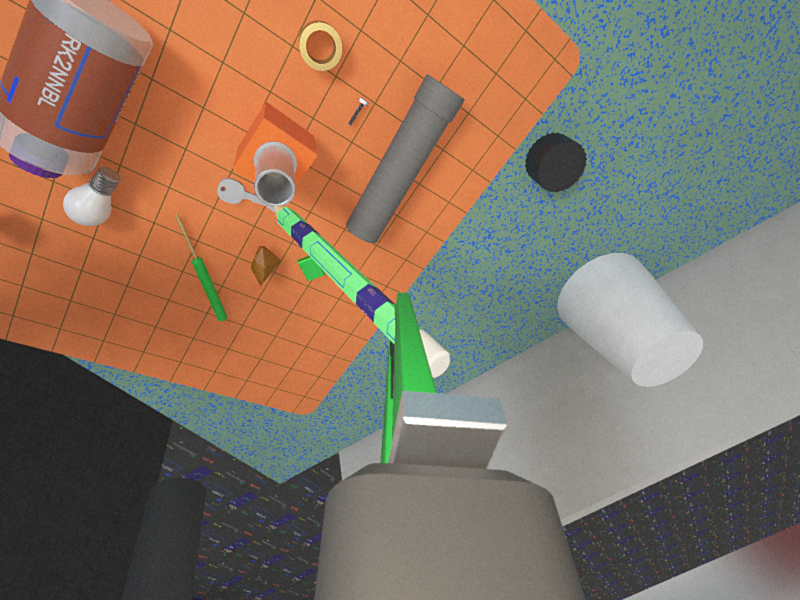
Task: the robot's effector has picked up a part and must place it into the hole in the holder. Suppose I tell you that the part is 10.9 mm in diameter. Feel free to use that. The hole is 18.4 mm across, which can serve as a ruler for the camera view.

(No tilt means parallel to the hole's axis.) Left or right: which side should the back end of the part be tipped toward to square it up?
Left
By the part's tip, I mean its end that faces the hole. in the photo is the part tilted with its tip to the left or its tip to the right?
left
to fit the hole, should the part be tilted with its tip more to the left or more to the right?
right
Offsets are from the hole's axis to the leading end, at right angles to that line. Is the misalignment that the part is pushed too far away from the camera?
Yes
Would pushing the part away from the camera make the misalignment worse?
Yes
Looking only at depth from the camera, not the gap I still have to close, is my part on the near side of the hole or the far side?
It's on the far side.
